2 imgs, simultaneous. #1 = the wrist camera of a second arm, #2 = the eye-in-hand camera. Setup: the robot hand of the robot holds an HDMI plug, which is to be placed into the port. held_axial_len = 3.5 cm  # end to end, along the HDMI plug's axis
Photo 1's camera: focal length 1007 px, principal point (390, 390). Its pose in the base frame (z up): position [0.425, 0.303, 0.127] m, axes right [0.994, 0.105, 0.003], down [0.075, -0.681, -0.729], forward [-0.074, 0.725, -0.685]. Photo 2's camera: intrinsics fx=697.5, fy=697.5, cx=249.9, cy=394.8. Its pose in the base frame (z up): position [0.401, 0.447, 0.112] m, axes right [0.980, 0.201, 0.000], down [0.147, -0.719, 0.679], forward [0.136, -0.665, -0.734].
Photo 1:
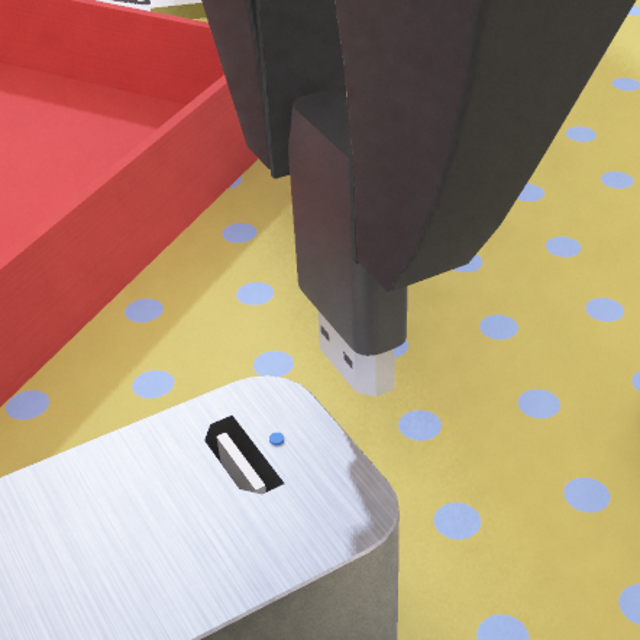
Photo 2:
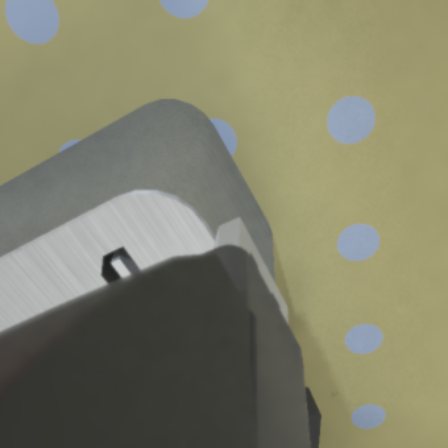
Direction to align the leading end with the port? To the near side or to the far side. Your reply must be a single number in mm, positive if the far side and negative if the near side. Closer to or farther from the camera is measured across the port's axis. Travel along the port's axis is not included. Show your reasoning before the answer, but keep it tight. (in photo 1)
Photo 1: leading end at (352, 365), port at (239, 456)
Photo 2: leading end at (248, 269), port at (137, 295)
Let g be the gap along the axis, d the offset away from photo 1's camera, and s the offset to the right in photo 1
s ≈ 15.6 mm
In photo 1 it looks 9.6 mm out along the axis: 0.69 g + 0.72 d - 0.06 s = 9.6
In photo 2 it looks -6.1 mm out along the axis: 0.58 g - 0.78 d - 0.24 s = -6.1
Solving: g = 6.8 mm, d = 8.1 mm
Final answer: -8.1
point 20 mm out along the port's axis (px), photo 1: (222, 337)
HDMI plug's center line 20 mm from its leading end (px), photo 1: (348, 239)
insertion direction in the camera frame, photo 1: [0.00, 0.73, 0.68]
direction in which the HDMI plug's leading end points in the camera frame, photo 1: [0.00, 0.73, 0.68]
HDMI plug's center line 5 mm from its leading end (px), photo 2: (248, 292)
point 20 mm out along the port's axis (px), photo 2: (117, 392)
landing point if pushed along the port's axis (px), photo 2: (248, 240)
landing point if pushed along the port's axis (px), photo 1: (353, 403)
